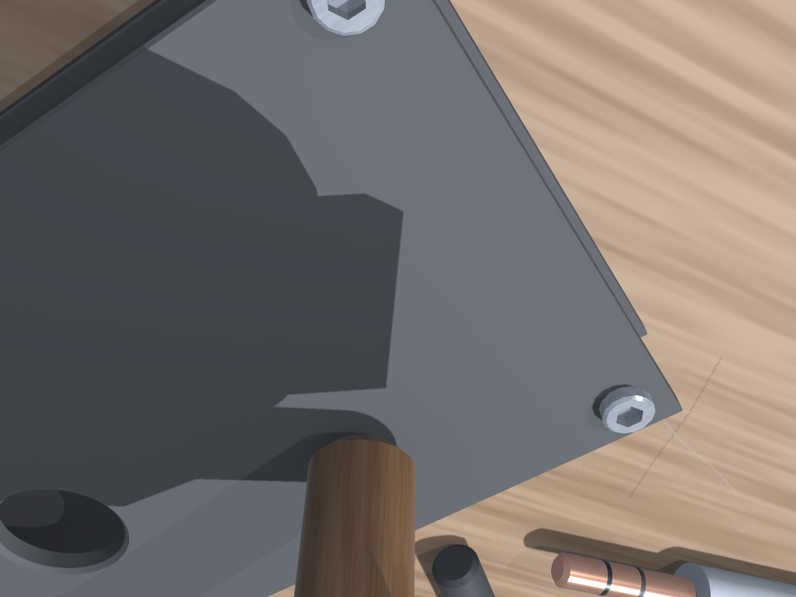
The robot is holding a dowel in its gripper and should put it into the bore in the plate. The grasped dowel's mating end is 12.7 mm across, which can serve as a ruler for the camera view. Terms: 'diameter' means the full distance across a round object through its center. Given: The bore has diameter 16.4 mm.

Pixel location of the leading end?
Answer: x=363, y=455

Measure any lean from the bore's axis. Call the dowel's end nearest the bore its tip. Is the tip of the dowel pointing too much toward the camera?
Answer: Yes

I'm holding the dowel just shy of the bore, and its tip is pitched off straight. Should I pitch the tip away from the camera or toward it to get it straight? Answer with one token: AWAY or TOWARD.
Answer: AWAY

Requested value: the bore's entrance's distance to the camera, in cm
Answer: 11.9 cm

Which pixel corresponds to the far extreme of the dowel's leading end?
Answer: x=355, y=473

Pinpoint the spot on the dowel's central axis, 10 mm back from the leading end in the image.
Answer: x=358, y=531

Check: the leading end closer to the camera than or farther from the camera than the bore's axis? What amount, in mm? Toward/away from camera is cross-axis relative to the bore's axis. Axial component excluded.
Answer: 22.6 mm closer

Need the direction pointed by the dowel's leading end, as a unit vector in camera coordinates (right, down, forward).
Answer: [0.00, -0.71, 0.70]

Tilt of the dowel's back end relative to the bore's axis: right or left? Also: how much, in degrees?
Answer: 2° left

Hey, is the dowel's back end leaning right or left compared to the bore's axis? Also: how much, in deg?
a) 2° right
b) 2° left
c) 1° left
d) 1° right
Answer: b

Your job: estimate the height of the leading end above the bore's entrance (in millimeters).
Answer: 0.9

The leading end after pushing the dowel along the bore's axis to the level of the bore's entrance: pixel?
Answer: x=362, y=449

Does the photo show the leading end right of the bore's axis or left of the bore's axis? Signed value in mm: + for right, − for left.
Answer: +35.0

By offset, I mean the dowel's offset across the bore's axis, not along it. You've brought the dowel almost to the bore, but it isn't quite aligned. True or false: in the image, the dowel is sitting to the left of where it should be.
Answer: False
